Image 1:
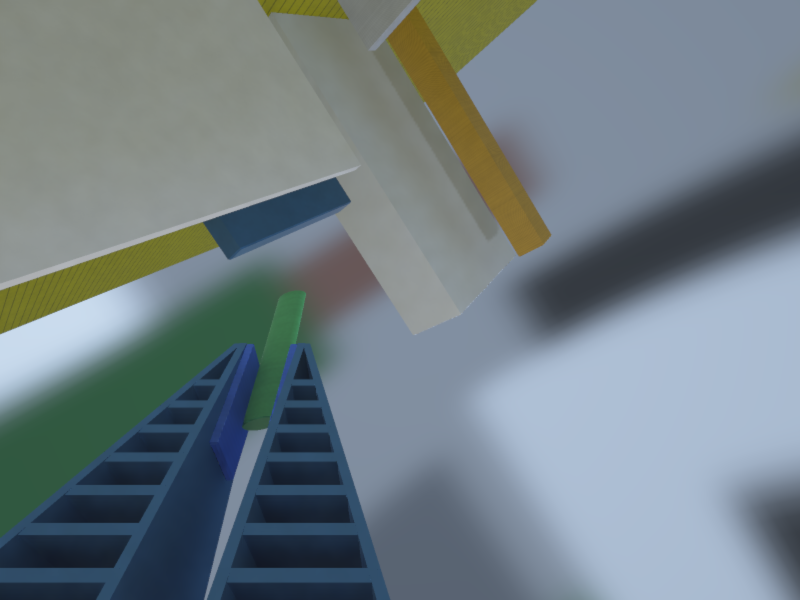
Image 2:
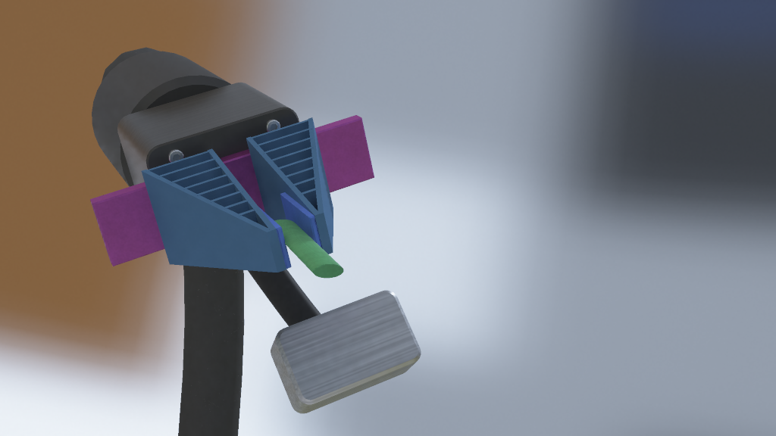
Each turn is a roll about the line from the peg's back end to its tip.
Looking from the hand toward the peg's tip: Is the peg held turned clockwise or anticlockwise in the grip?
anticlockwise

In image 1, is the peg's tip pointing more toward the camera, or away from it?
away
